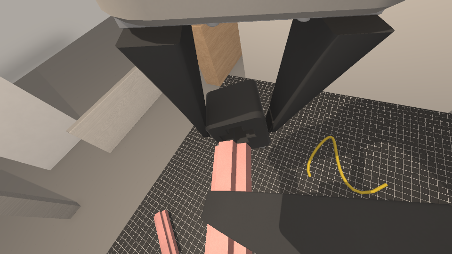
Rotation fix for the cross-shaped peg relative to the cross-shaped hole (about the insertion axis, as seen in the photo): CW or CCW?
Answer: CW
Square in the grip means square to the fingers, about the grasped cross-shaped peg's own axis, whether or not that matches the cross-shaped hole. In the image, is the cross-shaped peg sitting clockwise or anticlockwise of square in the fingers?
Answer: anticlockwise
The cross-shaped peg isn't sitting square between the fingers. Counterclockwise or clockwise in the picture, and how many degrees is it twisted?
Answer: Counterclockwise, 6°
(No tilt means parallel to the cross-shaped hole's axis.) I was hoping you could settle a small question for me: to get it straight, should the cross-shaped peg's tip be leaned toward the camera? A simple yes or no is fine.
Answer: No
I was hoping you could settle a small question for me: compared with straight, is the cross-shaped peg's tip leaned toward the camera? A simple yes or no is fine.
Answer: Yes
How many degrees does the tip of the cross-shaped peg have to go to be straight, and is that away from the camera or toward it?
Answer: 5°, away from the camera
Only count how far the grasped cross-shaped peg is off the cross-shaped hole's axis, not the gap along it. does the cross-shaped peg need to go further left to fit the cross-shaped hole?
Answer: no
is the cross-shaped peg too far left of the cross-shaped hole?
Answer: yes
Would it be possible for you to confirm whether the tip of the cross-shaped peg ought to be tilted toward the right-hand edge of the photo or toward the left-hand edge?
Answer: It ought to be tilted toward the left-hand edge.
